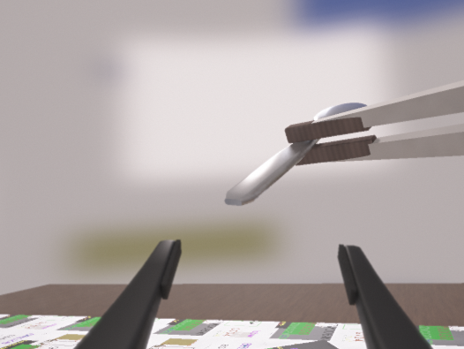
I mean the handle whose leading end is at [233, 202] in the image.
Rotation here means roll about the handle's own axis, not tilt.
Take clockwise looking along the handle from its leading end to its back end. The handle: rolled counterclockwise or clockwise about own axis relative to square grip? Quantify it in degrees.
clockwise, 9°

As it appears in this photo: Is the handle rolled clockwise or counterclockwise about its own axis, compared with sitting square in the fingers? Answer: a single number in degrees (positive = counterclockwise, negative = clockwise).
-9
